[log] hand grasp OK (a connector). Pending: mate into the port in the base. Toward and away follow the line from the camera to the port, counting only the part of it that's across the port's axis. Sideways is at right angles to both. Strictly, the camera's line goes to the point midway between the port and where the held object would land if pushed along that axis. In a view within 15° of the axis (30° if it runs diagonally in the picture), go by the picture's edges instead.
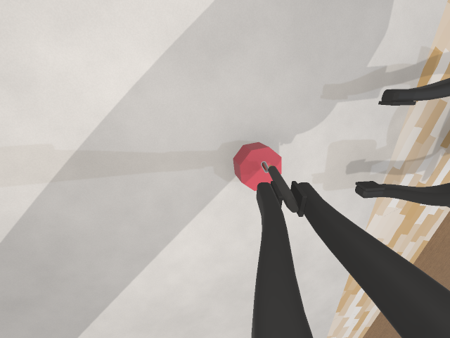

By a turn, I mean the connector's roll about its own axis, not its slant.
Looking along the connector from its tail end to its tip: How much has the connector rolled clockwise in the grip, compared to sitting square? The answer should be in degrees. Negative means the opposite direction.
-30

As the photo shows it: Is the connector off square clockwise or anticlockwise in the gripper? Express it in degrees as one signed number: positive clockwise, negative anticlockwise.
-30

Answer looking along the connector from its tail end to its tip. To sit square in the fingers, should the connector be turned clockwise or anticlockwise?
Clockwise

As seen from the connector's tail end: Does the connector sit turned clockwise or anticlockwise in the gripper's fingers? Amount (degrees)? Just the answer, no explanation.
Anticlockwise, 30°
